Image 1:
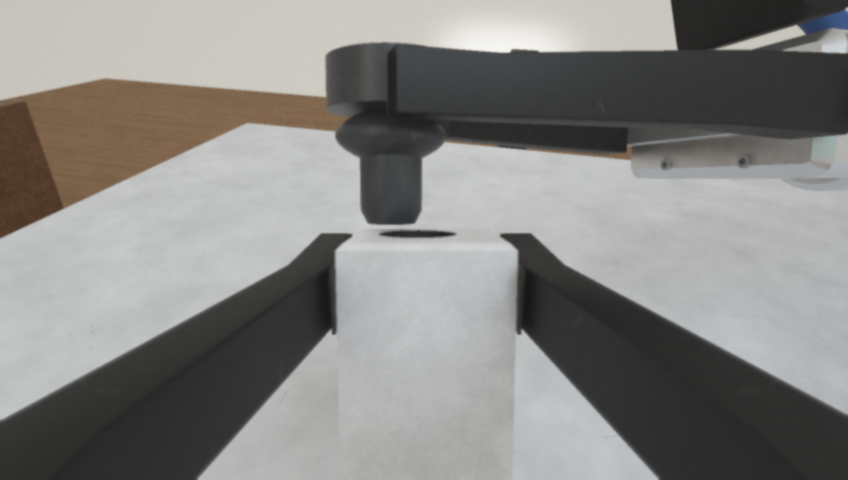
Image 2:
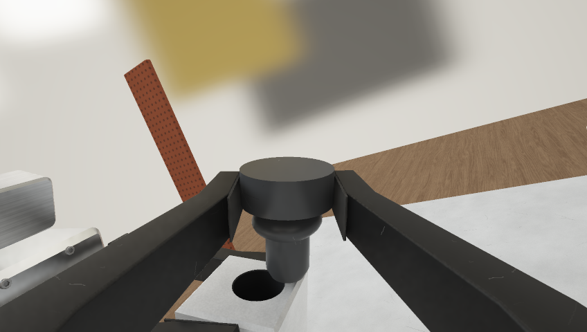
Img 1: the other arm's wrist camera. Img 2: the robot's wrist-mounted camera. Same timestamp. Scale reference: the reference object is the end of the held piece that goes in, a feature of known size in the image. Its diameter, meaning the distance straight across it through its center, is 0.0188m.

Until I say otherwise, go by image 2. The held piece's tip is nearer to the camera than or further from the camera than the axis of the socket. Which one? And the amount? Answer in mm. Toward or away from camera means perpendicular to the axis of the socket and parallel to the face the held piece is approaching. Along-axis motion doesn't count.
Further, 3.9 mm
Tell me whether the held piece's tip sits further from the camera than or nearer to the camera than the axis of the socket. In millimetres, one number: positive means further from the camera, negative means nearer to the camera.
+3.9
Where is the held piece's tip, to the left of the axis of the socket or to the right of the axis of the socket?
Right
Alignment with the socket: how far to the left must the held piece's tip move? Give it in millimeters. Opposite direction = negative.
+12.6
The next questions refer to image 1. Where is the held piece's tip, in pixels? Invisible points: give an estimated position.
(391, 222)
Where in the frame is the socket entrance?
(417, 233)
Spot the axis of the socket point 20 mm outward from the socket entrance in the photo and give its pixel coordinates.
(417, 162)
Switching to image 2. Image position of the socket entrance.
(258, 284)
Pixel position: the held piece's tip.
(287, 273)
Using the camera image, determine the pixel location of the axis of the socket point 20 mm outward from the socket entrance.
(257, 241)
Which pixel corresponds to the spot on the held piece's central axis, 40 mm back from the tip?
(287, 185)
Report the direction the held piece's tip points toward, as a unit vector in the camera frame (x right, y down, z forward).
[0.00, 0.97, 0.26]
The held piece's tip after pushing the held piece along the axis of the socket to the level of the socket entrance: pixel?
(287, 277)
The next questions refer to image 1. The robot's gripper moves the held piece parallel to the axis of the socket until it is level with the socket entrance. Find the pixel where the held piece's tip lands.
(391, 230)
